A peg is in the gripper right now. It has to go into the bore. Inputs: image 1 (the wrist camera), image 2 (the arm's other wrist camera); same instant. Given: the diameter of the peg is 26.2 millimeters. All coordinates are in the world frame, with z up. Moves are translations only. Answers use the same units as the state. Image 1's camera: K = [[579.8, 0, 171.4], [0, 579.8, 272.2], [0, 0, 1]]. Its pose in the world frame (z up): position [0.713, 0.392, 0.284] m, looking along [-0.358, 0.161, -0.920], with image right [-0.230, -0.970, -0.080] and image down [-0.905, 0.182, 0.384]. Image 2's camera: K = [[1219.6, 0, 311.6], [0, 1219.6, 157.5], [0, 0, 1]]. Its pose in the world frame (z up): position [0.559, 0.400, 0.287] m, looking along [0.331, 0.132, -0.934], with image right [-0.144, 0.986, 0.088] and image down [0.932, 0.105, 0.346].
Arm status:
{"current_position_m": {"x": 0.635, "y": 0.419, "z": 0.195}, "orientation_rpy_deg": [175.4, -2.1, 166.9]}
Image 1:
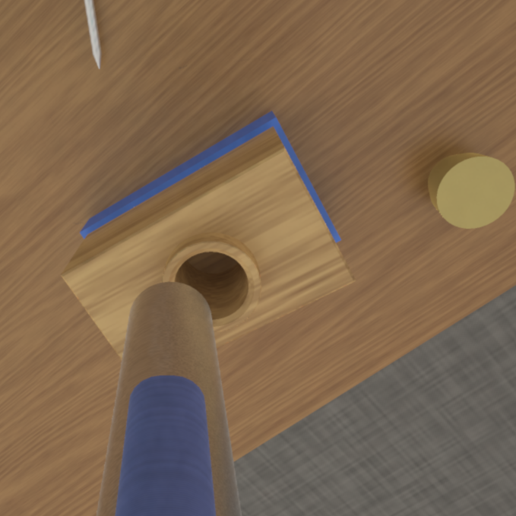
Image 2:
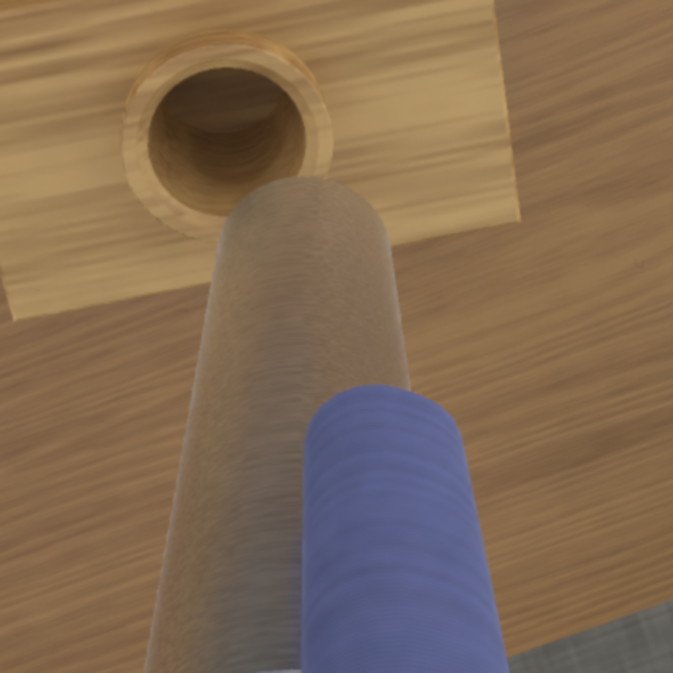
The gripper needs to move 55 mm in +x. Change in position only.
{"x": 0.055, "y": 0.000, "z": 0.000}
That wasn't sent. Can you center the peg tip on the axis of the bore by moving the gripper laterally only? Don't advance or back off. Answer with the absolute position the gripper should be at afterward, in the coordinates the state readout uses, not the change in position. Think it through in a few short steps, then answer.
Now at {"x": 0.635, "y": 0.419, "z": 0.195}
Move by {"x": -0.005, "y": -0.011, "z": 0.000}
x: 0.635 - 0.005 = 0.630
y: 0.419 - 0.011 = 0.408
z: 0.195 + 0.000 = 0.195
Answer: {"x": 0.630, "y": 0.408, "z": 0.195}
